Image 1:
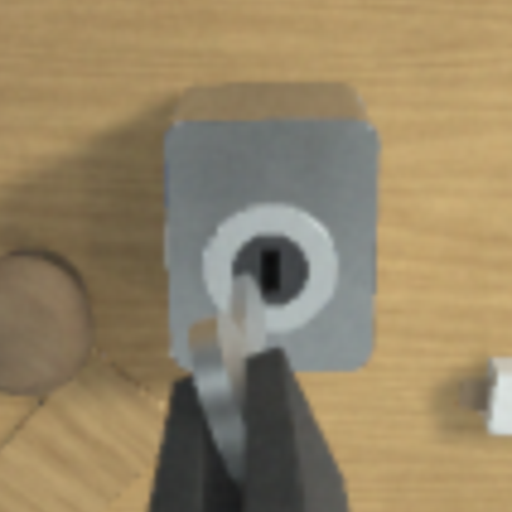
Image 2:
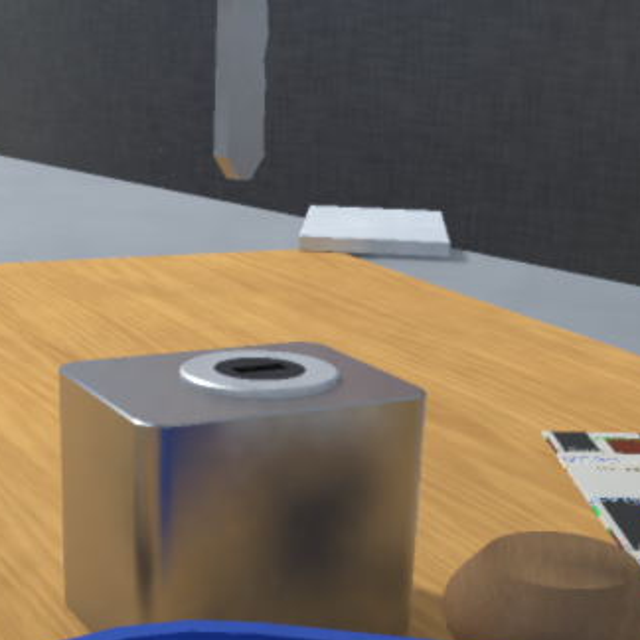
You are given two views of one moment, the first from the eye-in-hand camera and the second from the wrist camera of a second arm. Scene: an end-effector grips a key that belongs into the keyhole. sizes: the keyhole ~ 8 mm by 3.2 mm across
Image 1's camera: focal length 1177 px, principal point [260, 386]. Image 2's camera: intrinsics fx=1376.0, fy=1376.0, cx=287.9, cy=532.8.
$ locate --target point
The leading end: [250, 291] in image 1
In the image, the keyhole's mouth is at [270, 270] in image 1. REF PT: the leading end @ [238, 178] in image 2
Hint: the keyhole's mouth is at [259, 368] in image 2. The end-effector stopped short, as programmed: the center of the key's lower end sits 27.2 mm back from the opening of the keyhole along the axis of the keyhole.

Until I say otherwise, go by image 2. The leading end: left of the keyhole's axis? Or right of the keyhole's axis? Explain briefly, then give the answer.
Leading end at [238, 178], keyhole at [259, 368]
Gap along the axis ≈ 27.2 mm
Pushed straight in, it lands at [234, 377]
Its miss has a component of 25.1 px left
Scale that way ≈ 7.04 px/mm
Offset = 25.1 / 7.04 = 3.6 mm
Answer: Left
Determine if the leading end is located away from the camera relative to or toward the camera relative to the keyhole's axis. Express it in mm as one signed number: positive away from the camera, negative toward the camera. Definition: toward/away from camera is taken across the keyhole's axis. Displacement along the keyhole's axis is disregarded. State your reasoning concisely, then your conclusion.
Image 2: leading end at [238, 178], keyhole at [259, 368]
Image 1: leading end at [250, 291], keyhole at [270, 270]
Let g be the gap along the axis, d the offset away from image 2's camera, and s the offset to the right in image 2
s ≈ -3.6 mm
In image 2 it looks 25.1 mm out along the axis: 0.97 g + 0.24 d = 25.1
In image 1 it looks -3.0 mm across the axis (right is positive): 0.88 d - 0.47 s = -3.0
Solving: g = 27.2 mm, d = -5.3 mm
Answer: -5.3
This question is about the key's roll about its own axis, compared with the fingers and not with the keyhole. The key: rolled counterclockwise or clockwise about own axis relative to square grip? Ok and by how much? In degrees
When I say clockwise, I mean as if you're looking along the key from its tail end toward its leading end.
Counterclockwise, 1°
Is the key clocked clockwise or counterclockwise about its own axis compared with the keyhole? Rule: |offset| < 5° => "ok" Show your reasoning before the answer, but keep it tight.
Across its leading end, its midline runs from [231, 177] to [245, 179]
Matched to the keyhole, that would run from [234, 177] to [242, 179]
So it's rolled about 21° counterclockwise
Answer: Counterclockwise
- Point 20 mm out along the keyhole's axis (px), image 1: [271, 310]
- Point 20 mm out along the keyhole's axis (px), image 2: [263, 228]
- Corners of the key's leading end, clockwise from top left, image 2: [226, 178], [237, 177], [251, 179], [240, 180]
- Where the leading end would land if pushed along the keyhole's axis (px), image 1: [251, 239]
